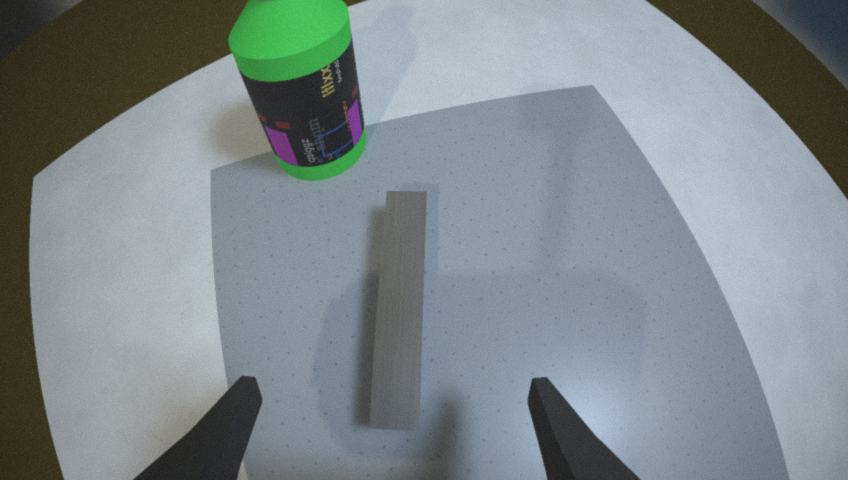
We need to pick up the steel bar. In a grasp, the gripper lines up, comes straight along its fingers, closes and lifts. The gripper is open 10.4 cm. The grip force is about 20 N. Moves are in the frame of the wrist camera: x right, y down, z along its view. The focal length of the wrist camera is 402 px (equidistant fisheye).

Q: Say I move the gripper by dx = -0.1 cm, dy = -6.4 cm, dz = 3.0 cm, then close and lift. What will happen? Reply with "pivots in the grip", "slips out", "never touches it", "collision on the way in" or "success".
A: never touches it

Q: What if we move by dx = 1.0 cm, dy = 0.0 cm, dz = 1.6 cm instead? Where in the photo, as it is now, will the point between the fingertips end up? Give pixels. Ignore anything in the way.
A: (420, 380)

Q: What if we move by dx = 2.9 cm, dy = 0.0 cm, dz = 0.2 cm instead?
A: (468, 391)
